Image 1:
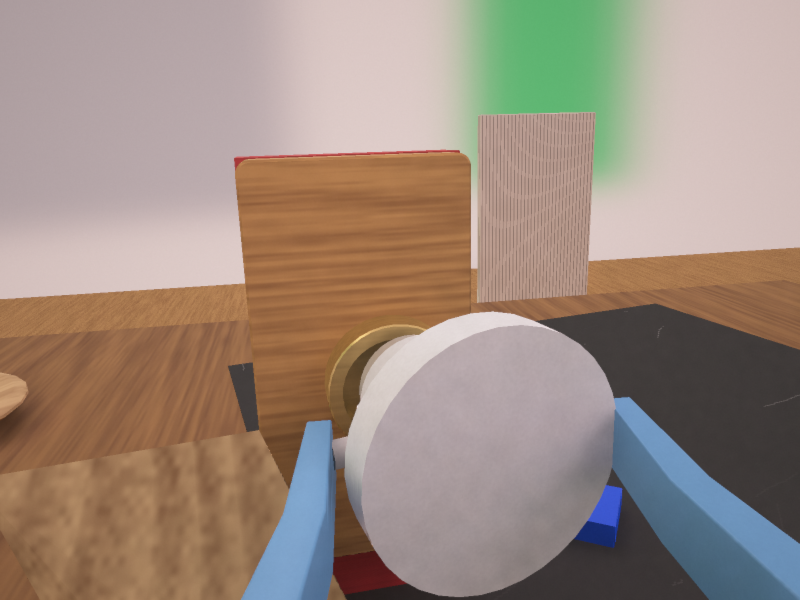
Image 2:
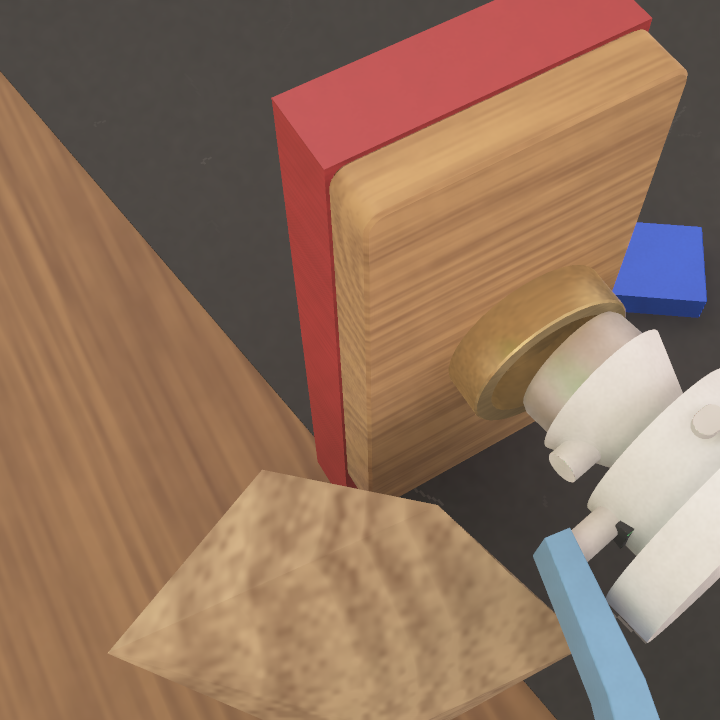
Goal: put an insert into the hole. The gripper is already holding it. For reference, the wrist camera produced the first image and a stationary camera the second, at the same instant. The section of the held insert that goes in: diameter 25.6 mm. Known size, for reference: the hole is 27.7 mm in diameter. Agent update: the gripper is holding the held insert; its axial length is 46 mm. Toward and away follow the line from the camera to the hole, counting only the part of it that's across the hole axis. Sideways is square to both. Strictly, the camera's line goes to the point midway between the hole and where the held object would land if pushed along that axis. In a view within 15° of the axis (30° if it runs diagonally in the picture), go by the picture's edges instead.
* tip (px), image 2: (569, 360)
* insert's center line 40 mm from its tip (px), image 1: (485, 452)

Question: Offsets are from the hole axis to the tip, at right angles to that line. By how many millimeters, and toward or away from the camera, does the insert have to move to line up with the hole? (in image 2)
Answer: 1.8 mm away from the camera.

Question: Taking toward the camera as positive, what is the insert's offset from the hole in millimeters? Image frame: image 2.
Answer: 1.8 mm
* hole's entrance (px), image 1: (396, 390)

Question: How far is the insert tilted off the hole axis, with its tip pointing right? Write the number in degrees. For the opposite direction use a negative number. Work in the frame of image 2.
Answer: -9

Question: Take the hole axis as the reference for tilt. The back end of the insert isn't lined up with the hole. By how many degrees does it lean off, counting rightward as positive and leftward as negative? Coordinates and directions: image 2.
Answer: +9°
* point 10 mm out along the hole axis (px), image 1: (405, 406)
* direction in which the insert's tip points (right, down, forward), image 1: [-0.37, -0.22, 0.90]
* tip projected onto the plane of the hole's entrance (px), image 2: (562, 351)
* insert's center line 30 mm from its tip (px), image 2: (690, 470)
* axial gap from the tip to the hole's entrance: 2.2 mm
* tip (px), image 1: (406, 382)
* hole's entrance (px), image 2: (551, 363)
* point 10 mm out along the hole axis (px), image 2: (582, 403)
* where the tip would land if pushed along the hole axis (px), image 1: (404, 378)

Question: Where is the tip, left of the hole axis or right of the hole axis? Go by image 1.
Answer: right

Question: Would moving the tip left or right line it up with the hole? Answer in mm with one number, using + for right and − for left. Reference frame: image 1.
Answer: -3.1
